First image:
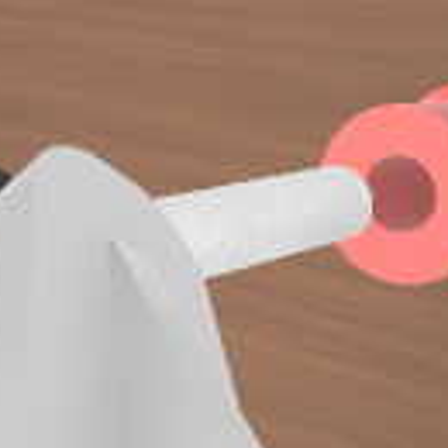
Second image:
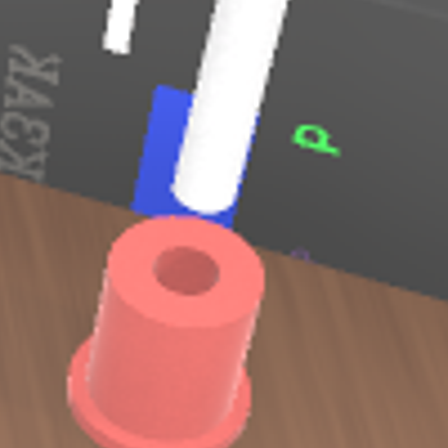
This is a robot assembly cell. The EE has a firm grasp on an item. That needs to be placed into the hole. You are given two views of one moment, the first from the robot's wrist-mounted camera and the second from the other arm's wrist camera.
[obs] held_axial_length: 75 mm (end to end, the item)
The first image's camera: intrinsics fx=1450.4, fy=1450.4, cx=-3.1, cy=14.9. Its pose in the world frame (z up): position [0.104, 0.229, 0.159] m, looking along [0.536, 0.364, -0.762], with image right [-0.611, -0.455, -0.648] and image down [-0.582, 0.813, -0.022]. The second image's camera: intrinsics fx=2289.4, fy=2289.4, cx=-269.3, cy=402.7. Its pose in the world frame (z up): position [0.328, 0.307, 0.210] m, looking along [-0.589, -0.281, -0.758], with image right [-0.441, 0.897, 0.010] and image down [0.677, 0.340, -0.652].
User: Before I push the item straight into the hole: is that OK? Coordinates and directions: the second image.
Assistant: Yes. It's lined up and straight, so slide it straight in.
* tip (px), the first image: (337, 202)
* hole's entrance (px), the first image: (399, 194)
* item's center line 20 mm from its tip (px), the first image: (225, 228)
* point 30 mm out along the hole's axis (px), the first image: (237, 220)
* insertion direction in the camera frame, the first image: [0.65, 0.02, 0.76]
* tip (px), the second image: (203, 191)
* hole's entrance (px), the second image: (186, 270)
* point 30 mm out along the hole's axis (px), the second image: (233, 65)
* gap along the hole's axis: 12.4 mm
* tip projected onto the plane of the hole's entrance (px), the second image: (185, 271)
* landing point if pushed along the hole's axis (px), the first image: (398, 192)
